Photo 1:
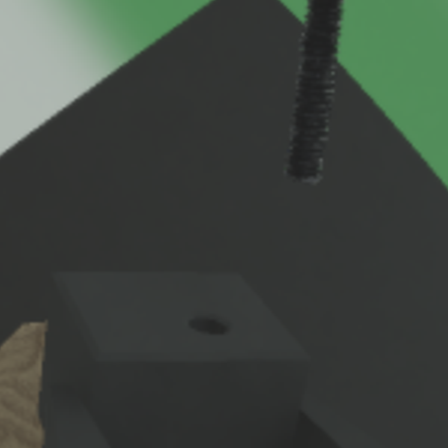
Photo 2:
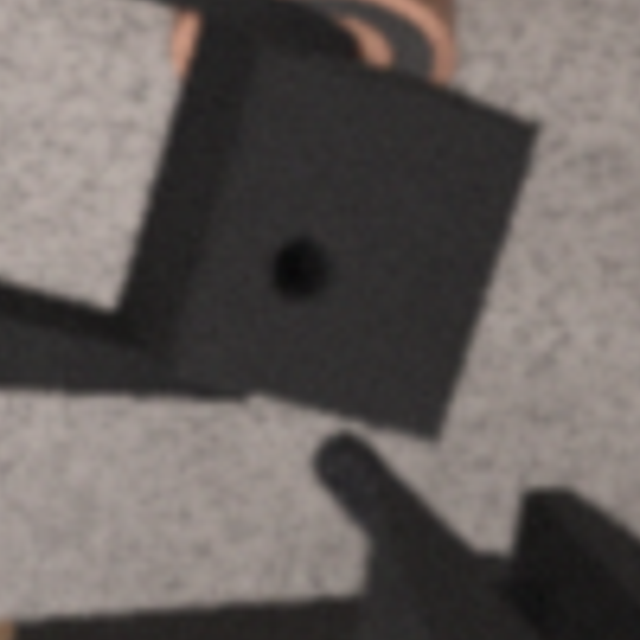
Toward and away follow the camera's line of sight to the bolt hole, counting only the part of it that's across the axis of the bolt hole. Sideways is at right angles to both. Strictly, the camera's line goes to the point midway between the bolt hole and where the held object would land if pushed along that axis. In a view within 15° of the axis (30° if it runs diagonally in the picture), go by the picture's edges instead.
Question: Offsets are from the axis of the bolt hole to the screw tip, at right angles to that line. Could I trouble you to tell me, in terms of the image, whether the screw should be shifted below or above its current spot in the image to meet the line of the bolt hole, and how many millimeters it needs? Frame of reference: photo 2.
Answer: Above, 12.0 mm

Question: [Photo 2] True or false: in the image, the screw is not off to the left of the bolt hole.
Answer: False

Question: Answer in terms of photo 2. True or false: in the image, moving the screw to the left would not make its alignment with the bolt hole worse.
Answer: False

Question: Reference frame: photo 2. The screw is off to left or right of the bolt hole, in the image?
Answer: Left
